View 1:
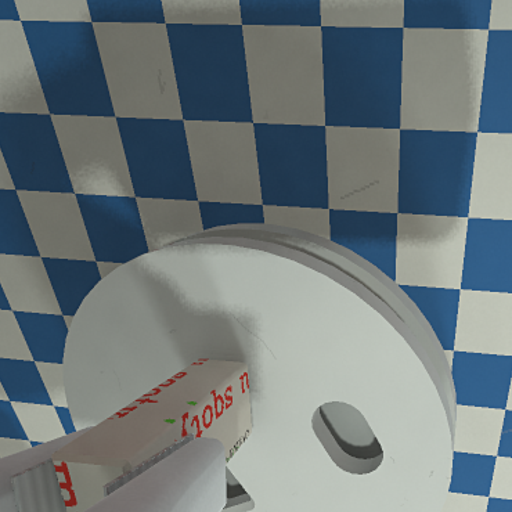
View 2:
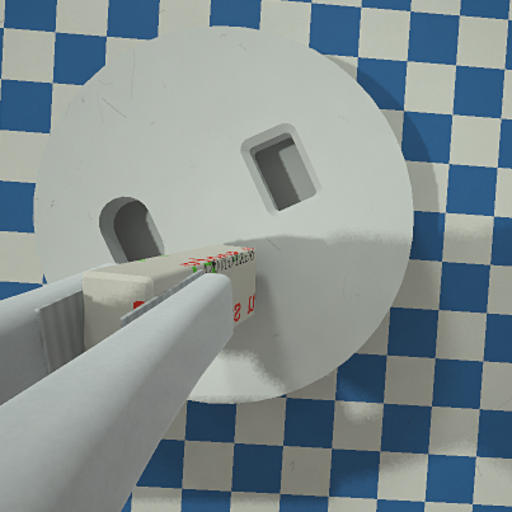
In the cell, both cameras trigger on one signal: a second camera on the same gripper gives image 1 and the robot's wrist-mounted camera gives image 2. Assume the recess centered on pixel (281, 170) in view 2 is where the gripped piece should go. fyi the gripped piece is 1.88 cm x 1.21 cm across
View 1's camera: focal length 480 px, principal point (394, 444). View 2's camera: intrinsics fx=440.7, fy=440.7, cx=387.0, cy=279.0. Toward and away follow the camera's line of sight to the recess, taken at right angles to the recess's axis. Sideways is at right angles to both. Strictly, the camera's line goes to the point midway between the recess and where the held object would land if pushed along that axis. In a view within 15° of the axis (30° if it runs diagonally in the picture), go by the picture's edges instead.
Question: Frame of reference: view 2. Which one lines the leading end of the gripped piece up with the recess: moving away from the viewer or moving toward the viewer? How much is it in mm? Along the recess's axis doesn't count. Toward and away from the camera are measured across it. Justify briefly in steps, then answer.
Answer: View 2: tip at (235, 279), recess at (281, 170)
View 1: tip at (227, 396), recess at (213, 485)
Let g be the gap along the axis, d the offset away from view 2's camera, and s the offset downward in view 2
s ≈ 33.1 mm
In view 2 it looks -12.5 mm out along the axis: 0.29 g + 0.86 d - 0.42 s = -12.5
In view 1 it looks -19.6 mm out along the axis: 0.75 g - 0.21 d - 0.62 s = -19.6
Solving: g = 1.5 mm, d = 1.1 mm
=> toward, 1.1 mm

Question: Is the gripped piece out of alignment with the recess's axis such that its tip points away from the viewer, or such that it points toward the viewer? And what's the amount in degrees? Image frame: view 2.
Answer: toward, 1 degree

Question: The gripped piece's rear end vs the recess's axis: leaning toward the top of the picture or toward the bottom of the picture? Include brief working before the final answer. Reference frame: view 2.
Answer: Tip at (235, 279)
50 mm back along its center line: (116, 330)
If it were straight, that would be at (137, 287)
The difference has a component of 49.0 px toward the bottom of the picture
At about 6.06 px/mm, that's 49.0 / 6.06 = 8.1 mm
Its rear end leans asin(8.1 / 50) = 9° that way, so its tip points toward the top of the picture
=> down

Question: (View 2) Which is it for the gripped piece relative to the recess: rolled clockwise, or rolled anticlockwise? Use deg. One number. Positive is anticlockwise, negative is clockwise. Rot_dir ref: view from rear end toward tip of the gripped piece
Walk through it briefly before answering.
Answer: Across its tip, its midline runs from (234, 309) to (236, 249)
Matched to the recess, that would run from (249, 307) to (220, 251)
So it's rolled about 29° clockwise
=> -29
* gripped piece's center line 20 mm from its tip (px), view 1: (189, 430)
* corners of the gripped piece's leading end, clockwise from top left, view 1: (202, 361), (245, 365), (249, 430), (210, 426)
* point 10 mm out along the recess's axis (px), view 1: (196, 508)
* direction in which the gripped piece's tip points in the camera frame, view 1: [0.08, -0.44, 0.89]
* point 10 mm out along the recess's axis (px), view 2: (273, 161)
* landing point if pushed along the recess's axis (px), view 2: (237, 279)
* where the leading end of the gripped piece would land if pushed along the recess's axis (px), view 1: (230, 393)
